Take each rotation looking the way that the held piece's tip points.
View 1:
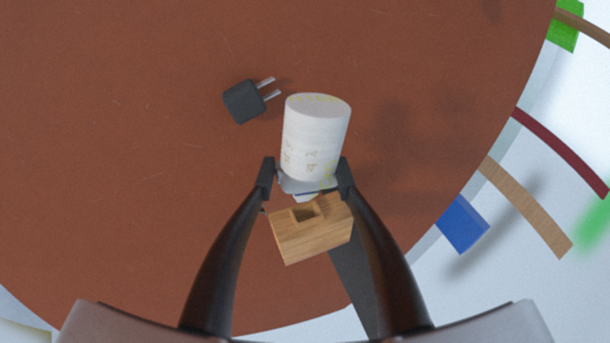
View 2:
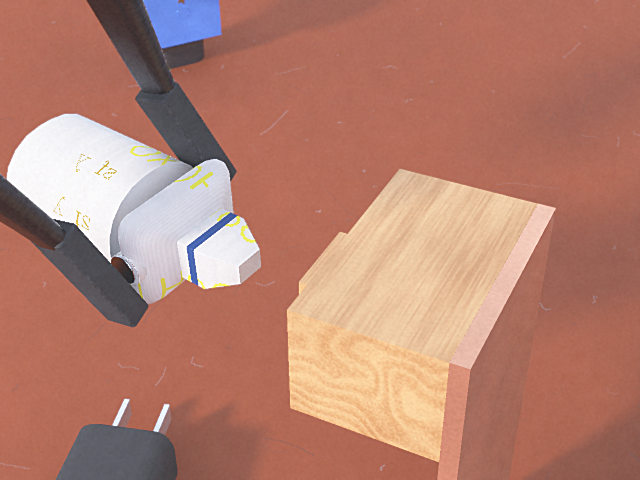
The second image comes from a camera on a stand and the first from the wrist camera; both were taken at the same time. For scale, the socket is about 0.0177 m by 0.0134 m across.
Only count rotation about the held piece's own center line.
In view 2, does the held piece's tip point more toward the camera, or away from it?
Toward
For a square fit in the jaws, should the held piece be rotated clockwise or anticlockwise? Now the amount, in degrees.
Clockwise, 19°
